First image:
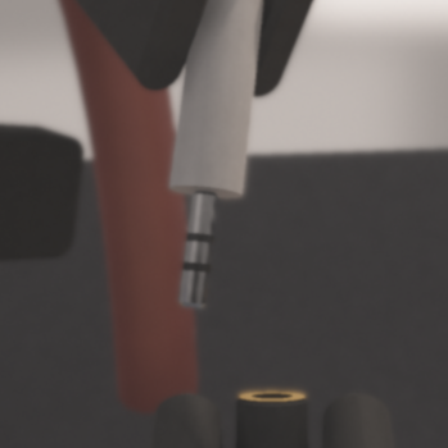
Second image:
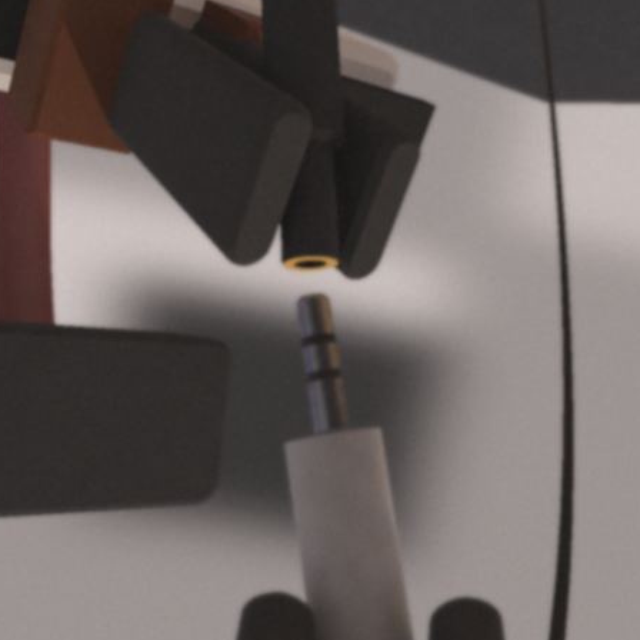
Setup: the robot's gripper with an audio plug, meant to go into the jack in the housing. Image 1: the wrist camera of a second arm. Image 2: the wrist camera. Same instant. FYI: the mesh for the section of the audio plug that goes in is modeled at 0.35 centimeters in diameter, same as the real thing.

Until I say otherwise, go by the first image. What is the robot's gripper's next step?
Swing the audio plug's tail end 6° left and 2° to the near side, pivoting on its tip. Move the audio plug 8.8 mm right and 14.8 mm to the near side. Then push it straight in.
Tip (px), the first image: (192, 307)
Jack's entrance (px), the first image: (272, 396)
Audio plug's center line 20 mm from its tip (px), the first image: (211, 145)
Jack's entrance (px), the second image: (310, 263)
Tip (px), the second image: (311, 296)
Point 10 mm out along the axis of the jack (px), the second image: (313, 344)
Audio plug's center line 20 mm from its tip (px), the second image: (342, 499)
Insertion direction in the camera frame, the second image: [-0.06, -0.96, 0.28]
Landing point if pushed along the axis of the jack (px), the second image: (308, 219)
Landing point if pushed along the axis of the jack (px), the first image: (190, 378)

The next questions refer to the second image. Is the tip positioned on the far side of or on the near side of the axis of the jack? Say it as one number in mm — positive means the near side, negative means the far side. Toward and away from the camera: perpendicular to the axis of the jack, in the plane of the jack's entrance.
17.2
